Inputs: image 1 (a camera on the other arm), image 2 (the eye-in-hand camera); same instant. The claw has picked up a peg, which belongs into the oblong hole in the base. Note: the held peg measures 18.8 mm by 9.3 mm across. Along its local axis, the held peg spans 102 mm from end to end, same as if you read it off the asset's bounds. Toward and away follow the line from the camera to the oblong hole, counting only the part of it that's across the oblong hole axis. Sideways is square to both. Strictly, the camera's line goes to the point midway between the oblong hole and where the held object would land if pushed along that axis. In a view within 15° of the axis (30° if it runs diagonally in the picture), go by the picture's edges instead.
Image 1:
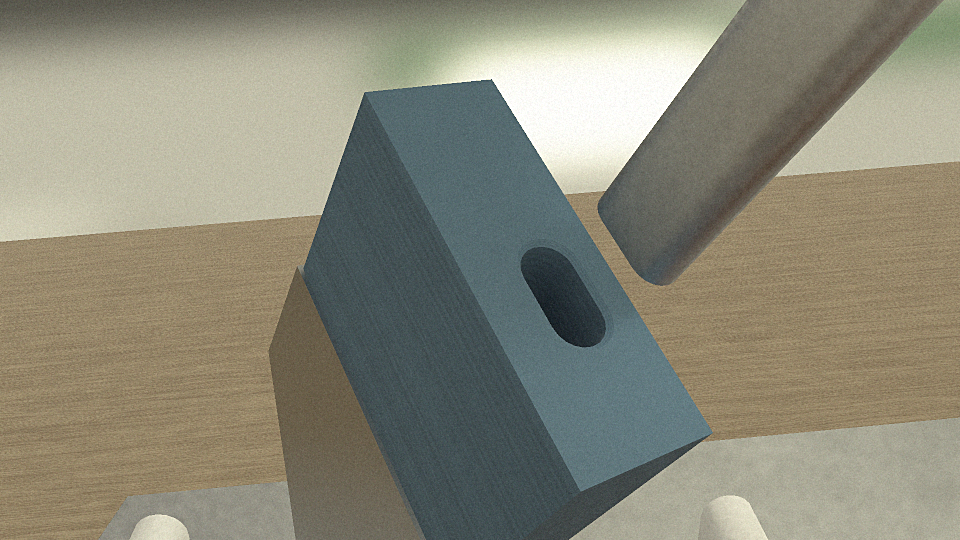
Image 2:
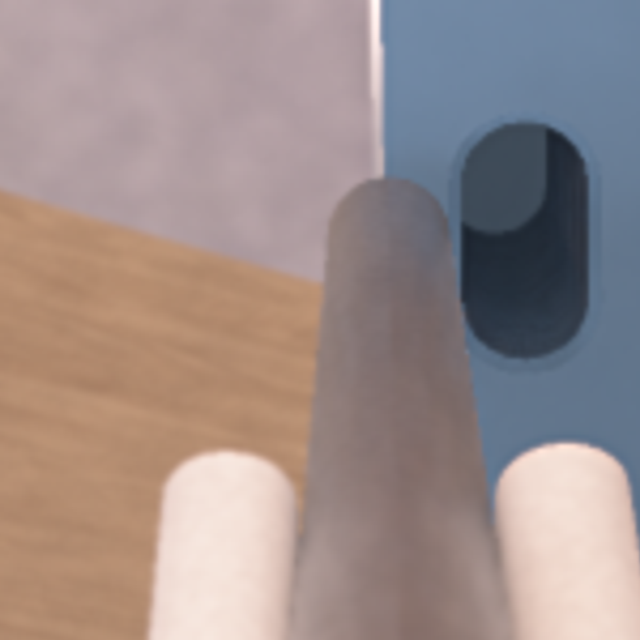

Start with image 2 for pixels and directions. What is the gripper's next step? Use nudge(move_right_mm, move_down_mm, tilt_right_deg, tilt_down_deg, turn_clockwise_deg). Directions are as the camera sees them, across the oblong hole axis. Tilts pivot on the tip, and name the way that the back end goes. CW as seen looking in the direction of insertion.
nudge(11.0, -1.8, 0, 0, 0)
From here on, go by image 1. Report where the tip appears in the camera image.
(637, 238)
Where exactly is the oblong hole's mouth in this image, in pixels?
(565, 292)
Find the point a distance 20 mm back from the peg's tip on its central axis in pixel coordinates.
(704, 158)
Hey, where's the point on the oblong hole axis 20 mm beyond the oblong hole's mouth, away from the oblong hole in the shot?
(623, 219)
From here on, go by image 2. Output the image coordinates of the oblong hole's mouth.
(525, 244)
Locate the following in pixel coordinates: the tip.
(390, 296)
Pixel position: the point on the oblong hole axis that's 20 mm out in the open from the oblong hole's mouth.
(544, 306)
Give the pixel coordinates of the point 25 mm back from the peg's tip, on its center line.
(393, 390)
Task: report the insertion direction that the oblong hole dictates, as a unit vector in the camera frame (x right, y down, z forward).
[-0.04, -0.05, 1.00]
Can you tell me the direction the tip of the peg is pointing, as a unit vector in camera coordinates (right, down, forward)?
[-0.04, -0.05, 1.00]
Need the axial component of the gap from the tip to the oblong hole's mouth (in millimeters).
10
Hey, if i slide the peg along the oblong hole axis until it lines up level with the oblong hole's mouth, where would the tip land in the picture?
(389, 267)
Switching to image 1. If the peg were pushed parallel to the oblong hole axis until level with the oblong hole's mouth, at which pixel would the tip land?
(610, 270)
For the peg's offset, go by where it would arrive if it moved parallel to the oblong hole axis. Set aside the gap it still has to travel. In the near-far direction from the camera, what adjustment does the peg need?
Move it nearer the camera.
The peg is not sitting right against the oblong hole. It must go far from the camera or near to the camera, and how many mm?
Near to the camera, by 11 mm.
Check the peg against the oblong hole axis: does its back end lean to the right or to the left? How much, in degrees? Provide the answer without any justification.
0°
